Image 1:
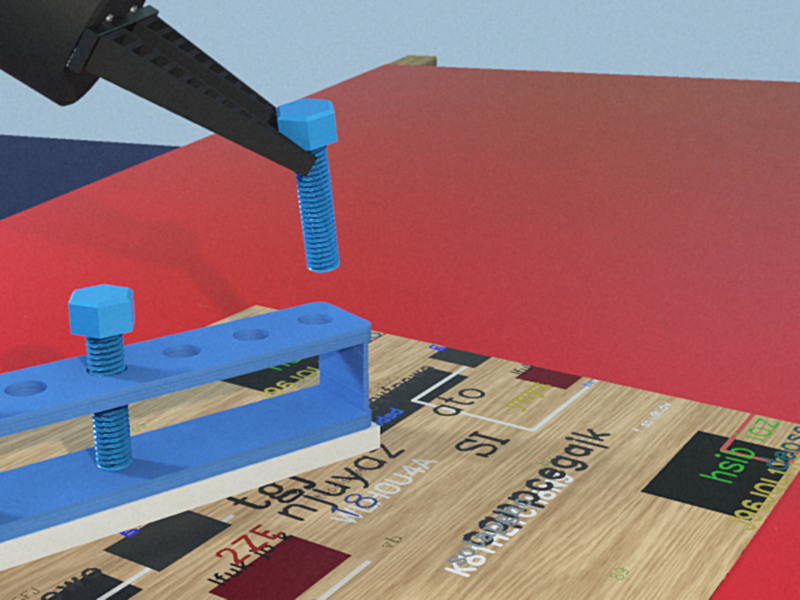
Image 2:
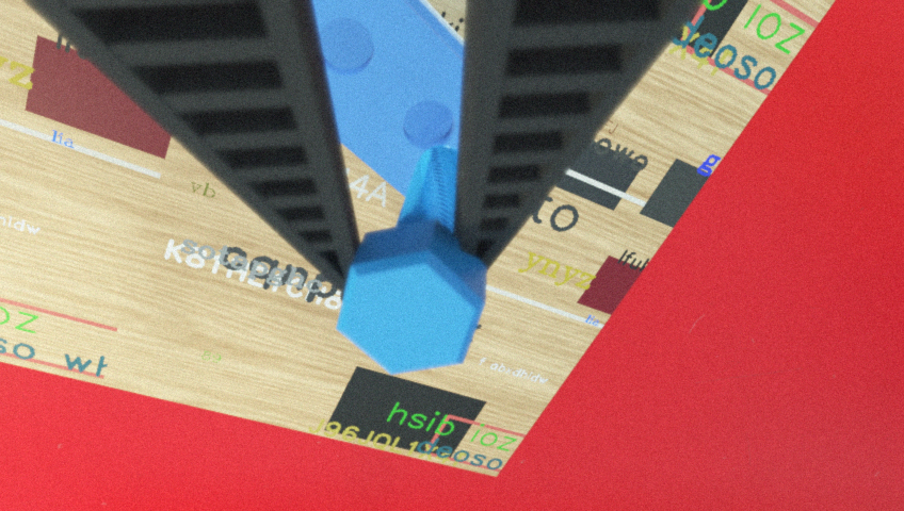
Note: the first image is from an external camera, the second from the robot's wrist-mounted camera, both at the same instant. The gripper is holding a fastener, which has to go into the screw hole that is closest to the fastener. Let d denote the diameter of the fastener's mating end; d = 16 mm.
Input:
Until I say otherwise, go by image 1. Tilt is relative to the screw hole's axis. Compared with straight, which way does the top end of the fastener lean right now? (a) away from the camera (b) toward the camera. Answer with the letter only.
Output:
b
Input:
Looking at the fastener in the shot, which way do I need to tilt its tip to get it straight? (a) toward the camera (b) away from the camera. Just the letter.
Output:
a
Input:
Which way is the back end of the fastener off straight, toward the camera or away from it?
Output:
Toward the camera, by 9.8°.
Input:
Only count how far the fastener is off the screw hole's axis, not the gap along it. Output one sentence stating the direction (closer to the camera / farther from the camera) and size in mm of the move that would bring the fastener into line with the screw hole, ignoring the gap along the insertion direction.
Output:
Move it 1.0 mm closer to the camera.
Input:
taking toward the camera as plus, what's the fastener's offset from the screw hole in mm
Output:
-1.0 mm
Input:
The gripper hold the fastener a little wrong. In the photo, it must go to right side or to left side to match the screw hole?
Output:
Left side
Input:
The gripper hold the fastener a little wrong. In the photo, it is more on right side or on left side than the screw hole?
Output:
Right side
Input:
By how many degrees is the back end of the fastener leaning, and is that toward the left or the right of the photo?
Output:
5.2°, toward the left.
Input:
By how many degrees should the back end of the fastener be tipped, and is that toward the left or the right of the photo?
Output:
5.2°, toward the right.
